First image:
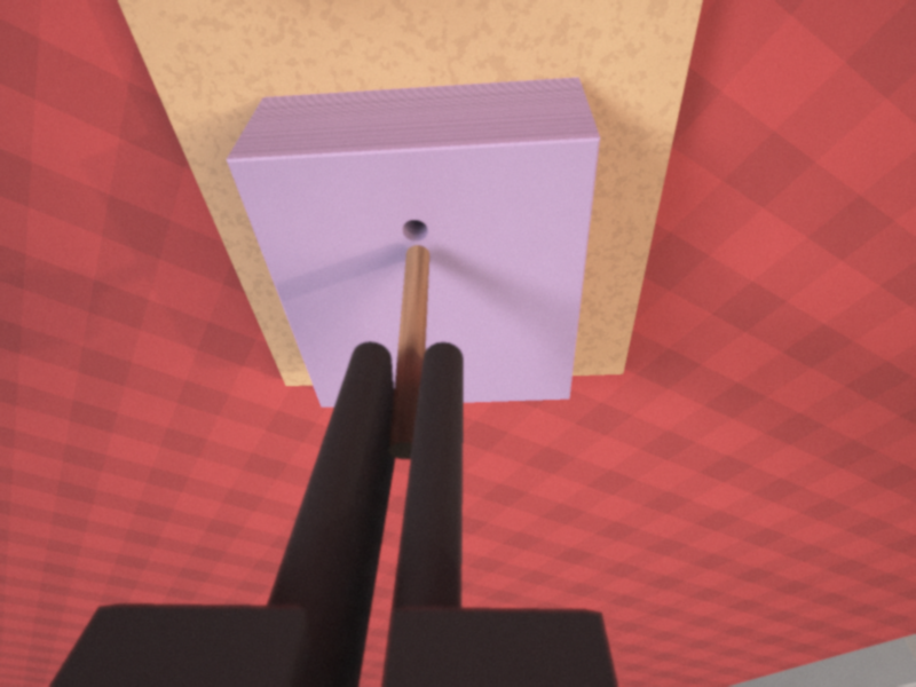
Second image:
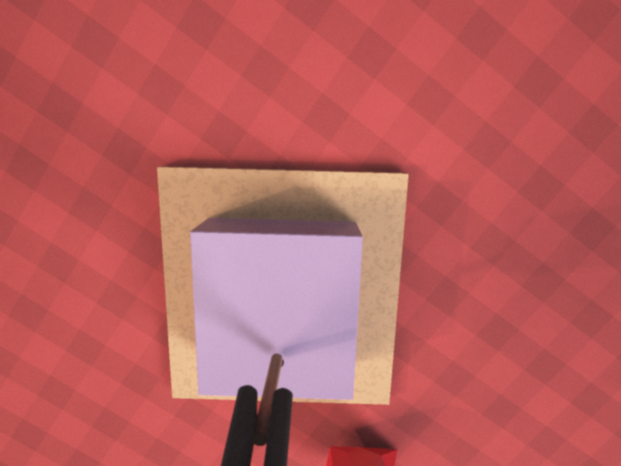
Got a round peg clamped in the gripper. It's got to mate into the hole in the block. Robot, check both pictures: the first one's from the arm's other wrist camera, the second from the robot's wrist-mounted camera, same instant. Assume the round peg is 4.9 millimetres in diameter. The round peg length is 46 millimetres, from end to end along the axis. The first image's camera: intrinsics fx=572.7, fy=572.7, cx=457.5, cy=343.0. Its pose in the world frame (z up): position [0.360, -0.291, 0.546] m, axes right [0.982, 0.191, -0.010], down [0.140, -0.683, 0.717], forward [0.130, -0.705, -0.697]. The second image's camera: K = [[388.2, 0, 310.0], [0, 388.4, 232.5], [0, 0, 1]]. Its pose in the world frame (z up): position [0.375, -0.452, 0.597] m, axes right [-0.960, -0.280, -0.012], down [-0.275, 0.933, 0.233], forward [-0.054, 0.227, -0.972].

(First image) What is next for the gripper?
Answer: Move the round peg 1.1 mm left and 3.6 mm toward the camera. Then slide it straight in.
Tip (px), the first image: (418, 254)
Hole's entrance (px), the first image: (415, 230)
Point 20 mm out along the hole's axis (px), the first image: (408, 295)
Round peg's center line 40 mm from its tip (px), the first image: (407, 415)
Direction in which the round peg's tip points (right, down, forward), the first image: [-0.01, -0.73, 0.68]
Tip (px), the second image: (276, 358)
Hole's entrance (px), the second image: (278, 362)
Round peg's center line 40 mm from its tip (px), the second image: (262, 424)
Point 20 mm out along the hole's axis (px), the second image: (273, 392)
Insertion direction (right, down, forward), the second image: [0.01, -0.23, 0.97]
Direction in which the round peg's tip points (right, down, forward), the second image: [0.03, -0.21, 0.98]
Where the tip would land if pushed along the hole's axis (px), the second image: (277, 354)
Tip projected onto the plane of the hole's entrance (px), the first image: (418, 245)
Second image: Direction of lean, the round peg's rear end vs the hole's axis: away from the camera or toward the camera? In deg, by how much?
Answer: Toward, 1.4°
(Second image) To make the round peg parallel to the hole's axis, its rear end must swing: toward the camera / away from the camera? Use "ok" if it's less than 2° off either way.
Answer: ok
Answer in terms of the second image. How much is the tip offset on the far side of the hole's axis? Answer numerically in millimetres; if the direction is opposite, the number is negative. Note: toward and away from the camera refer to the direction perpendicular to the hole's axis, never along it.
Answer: -3.7
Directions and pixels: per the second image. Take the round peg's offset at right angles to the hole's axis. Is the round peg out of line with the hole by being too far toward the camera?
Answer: Yes
